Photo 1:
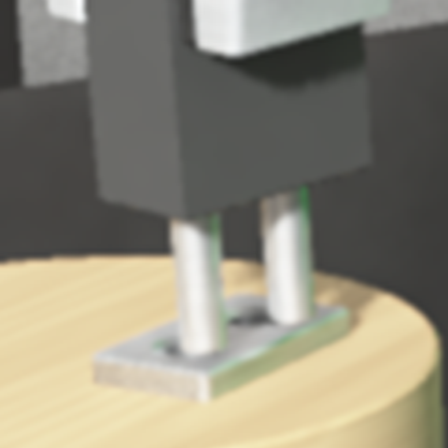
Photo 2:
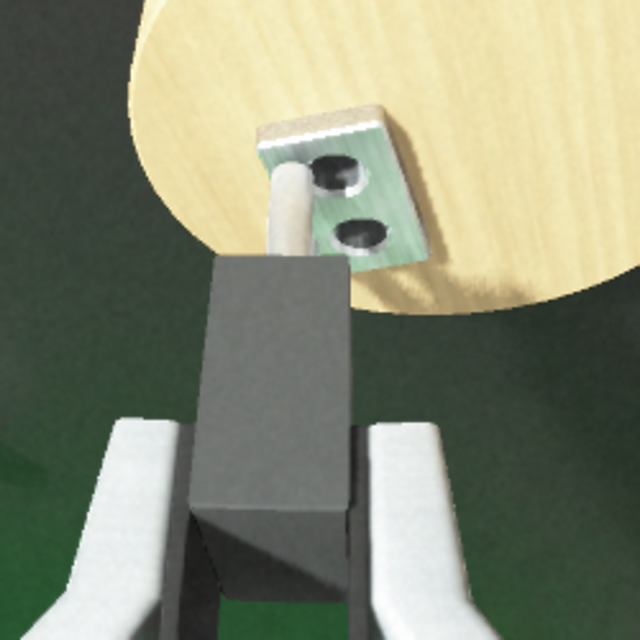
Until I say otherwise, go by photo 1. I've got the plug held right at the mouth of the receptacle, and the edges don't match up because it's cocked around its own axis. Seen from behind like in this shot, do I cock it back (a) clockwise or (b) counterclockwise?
b

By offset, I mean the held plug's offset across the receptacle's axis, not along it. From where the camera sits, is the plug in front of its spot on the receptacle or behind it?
in front

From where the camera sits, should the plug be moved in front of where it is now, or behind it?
behind

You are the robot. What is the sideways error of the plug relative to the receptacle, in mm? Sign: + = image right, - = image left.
+2.7 mm

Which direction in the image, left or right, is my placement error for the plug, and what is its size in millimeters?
Right, 2.7 mm

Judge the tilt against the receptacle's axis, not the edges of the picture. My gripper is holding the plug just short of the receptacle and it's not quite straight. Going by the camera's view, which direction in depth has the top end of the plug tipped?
Toward the camera

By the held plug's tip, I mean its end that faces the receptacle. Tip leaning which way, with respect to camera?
Away from the camera.
